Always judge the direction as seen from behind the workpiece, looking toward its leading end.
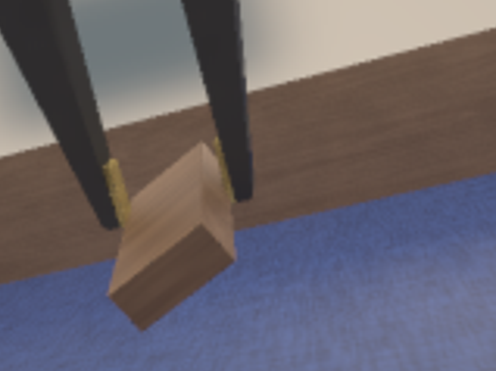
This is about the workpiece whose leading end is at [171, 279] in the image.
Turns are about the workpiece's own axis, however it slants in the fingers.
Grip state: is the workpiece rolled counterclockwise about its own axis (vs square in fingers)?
No
